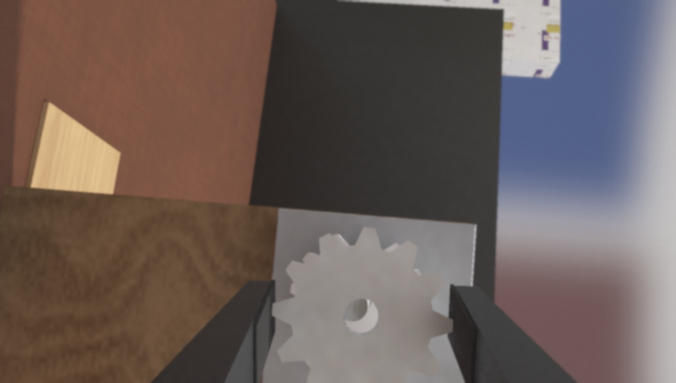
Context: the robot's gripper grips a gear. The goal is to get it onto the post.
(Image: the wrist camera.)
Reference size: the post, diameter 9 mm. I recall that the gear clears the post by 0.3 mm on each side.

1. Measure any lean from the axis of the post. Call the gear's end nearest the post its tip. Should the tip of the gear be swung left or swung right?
It should be swung right.

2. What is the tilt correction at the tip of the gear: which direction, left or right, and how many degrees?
Right, 4°

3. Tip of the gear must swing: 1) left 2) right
2

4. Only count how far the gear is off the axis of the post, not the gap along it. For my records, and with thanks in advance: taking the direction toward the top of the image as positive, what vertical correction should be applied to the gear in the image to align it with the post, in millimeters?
+1.9 mm

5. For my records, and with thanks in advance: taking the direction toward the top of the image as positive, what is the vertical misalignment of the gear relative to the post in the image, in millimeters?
-1.9 mm

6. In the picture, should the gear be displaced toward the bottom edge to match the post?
No

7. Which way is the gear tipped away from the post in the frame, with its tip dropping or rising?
dropping

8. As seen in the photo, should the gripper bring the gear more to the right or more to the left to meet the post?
It should bring it more to the left.

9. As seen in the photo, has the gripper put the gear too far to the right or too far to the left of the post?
It has put it too far to the right.
